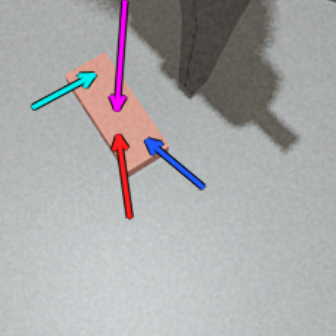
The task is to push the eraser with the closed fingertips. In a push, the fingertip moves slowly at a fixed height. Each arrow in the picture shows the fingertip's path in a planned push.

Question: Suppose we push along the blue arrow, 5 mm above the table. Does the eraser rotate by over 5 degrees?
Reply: No
